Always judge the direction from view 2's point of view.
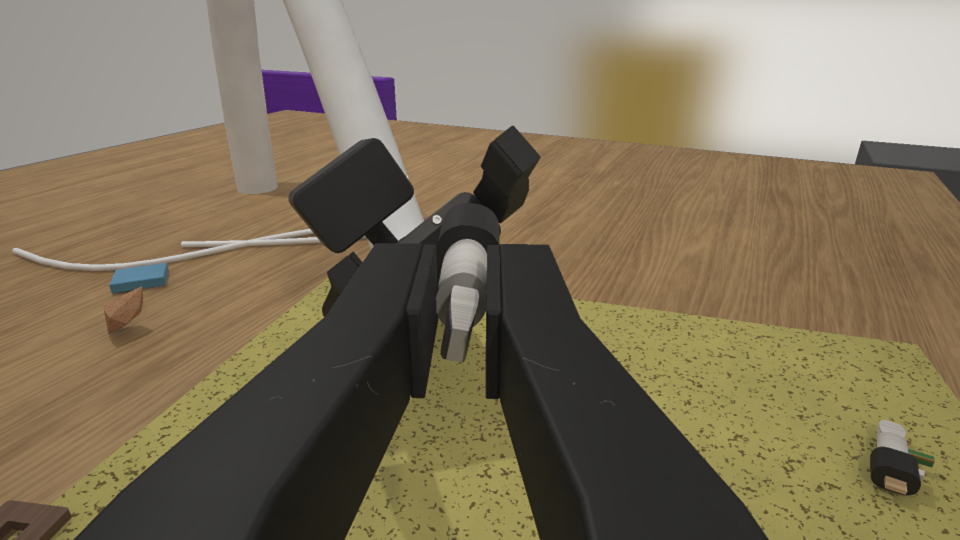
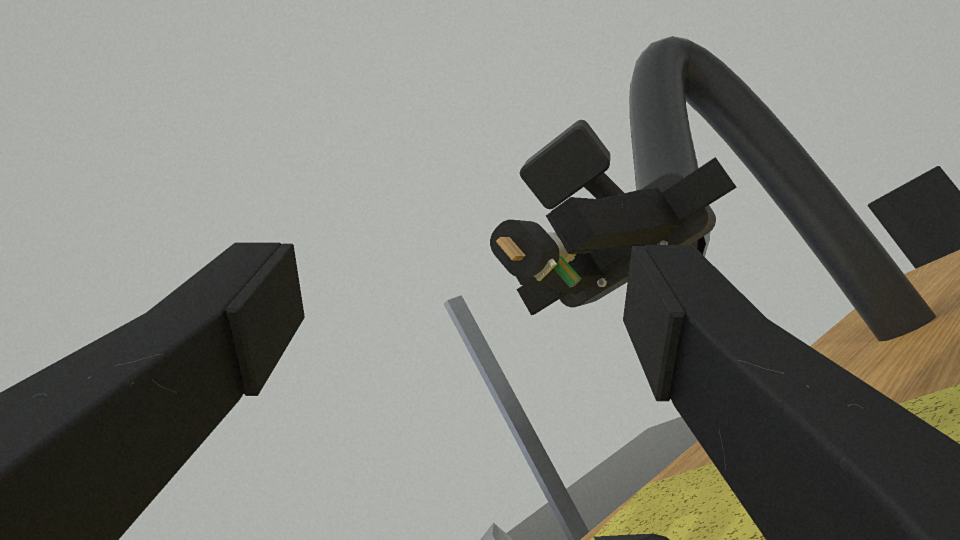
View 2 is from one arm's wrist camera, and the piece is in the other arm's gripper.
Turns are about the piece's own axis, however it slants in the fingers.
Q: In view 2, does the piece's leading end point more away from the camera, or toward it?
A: Toward
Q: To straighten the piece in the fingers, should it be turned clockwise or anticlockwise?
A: Clockwise
